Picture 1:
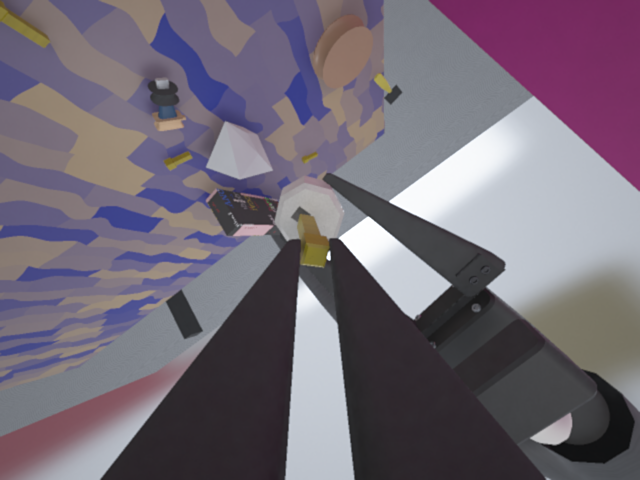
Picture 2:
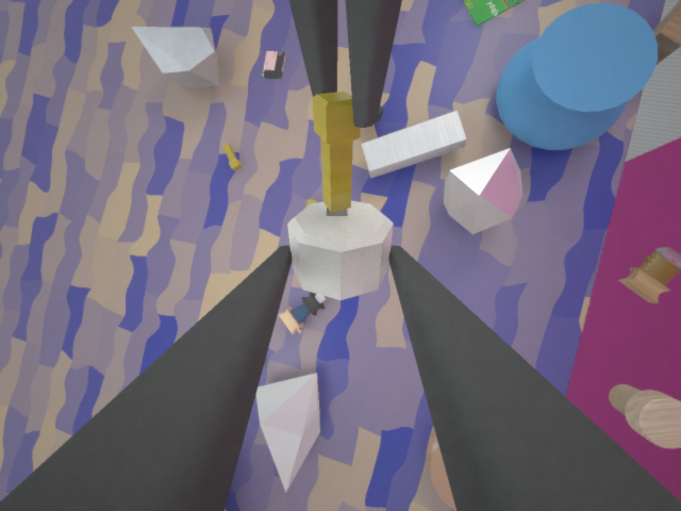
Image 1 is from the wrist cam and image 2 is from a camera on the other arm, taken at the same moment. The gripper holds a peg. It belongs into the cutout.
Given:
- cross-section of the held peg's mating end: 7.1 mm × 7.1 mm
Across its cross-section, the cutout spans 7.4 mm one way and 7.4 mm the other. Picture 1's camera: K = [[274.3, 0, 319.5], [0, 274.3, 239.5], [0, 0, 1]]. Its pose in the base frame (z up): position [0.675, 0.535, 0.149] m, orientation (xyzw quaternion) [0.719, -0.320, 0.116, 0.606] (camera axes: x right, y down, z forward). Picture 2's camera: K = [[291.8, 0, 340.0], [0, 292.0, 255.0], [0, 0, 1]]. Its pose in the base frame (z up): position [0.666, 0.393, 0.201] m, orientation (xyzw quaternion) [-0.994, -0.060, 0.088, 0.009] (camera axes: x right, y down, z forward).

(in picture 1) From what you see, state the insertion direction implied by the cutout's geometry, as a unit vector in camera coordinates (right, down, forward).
[-0.05, -0.40, 0.91]
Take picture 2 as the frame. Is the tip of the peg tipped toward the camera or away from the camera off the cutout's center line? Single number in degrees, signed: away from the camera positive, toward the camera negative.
+8
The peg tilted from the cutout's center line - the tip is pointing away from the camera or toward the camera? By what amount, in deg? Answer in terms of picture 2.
8 degrees away
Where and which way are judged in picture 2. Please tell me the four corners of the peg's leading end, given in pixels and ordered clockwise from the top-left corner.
(324, 203), (341, 199), (349, 208), (331, 212)
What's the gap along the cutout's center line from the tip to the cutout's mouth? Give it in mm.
3 mm
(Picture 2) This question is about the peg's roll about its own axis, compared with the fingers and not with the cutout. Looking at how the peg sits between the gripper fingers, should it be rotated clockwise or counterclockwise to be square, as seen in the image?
Counterclockwise
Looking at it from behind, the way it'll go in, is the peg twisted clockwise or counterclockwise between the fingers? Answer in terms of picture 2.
clockwise
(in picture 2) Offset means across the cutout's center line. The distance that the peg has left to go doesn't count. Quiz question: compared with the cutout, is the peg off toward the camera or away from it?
Toward it
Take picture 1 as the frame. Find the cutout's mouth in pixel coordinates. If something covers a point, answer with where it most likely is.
(300, 216)
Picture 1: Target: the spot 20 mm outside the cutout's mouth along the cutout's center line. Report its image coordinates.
(300, 230)
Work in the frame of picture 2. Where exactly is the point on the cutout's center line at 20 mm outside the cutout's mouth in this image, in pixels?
(336, 152)
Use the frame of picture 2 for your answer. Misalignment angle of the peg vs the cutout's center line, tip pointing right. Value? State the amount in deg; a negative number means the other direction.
0
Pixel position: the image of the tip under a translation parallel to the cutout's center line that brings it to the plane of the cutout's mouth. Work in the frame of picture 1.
(305, 219)
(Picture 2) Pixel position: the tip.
(336, 205)
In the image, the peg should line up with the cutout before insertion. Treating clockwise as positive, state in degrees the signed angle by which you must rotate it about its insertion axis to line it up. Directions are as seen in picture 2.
+24°
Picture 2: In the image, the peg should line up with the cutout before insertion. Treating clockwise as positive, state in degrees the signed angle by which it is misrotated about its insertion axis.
-24°
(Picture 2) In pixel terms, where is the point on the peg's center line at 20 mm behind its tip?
(336, 146)
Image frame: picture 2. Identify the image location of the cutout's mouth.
(336, 211)
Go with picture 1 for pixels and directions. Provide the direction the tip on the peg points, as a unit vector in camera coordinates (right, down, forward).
[-0.17, -0.47, 0.86]
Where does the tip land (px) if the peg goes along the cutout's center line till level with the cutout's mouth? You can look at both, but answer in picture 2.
(336, 214)
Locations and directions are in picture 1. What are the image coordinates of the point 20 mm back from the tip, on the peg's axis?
(311, 240)
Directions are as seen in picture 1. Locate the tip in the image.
(305, 221)
